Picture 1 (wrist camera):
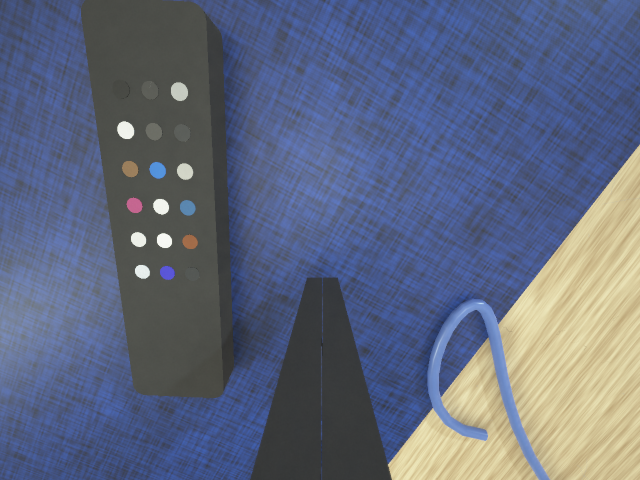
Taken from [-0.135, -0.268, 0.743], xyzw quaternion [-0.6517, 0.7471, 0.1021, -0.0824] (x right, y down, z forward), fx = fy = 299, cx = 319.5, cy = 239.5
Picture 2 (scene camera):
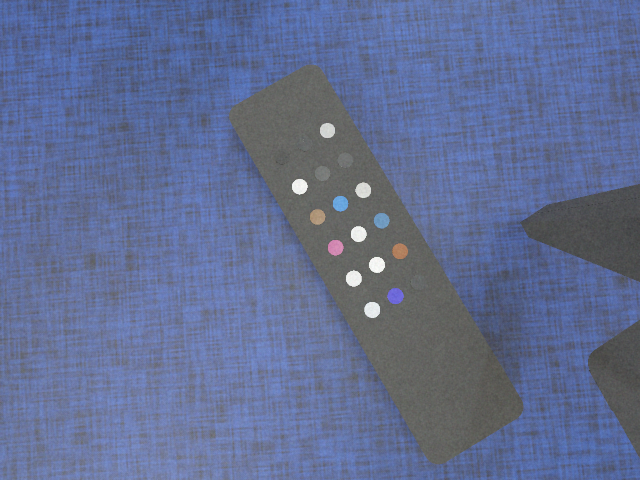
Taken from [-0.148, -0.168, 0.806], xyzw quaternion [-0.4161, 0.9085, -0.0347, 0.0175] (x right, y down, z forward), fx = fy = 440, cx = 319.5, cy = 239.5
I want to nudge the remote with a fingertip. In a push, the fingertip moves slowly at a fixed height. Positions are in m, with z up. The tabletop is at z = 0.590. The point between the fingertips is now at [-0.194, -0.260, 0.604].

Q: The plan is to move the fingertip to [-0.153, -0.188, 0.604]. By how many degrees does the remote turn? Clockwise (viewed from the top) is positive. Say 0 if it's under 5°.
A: 0

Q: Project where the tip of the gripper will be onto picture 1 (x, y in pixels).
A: [162, 222]

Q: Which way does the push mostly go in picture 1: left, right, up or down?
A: left

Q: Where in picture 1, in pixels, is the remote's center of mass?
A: [173, 227]

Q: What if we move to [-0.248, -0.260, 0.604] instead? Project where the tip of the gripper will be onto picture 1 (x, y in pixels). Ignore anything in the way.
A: [337, 373]

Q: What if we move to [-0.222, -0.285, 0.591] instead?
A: [374, 314]

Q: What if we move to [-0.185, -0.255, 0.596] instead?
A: [310, 262]

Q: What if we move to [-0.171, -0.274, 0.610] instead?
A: [346, 238]
